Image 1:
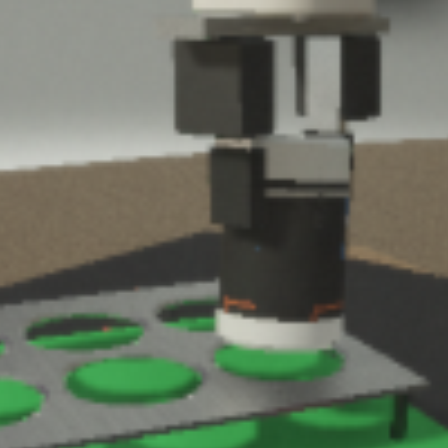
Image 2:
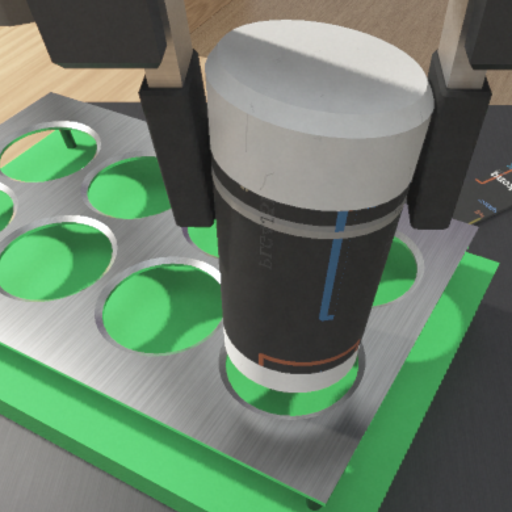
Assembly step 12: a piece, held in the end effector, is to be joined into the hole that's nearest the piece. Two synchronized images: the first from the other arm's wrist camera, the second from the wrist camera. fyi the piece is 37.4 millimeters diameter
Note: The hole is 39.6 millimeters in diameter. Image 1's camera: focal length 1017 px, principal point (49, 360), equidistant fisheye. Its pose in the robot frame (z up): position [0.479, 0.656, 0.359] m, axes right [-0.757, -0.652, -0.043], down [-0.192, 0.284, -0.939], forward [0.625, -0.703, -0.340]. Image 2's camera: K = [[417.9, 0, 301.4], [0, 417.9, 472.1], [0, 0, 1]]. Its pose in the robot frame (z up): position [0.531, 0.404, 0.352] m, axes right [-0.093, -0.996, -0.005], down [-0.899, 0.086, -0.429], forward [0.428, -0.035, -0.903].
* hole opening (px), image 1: (279, 355)
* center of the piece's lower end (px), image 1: (278, 339)
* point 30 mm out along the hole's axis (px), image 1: (281, 258)
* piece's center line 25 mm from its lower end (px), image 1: (282, 256)
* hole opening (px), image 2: (292, 357)
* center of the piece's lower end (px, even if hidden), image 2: (291, 345)
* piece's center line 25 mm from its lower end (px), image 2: (300, 266)
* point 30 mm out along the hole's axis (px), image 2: (288, 269)
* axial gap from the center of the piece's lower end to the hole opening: 4.9 mm
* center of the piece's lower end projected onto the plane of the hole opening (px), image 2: (291, 357)
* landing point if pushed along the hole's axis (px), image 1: (278, 355)
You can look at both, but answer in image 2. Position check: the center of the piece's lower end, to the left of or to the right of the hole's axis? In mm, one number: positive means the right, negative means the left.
-0.1
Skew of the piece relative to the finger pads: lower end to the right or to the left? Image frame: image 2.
left
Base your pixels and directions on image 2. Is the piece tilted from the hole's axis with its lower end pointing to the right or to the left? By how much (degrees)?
6.6° left
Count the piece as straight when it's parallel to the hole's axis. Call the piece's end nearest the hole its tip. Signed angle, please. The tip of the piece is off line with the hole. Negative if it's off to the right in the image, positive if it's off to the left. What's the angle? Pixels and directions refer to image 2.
6.6°
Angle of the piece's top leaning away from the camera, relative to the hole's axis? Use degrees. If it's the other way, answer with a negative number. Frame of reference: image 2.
2.4
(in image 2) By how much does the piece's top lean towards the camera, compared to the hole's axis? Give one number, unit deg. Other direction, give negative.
-2.4
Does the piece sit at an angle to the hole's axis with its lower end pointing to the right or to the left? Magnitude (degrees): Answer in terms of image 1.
1.3° left
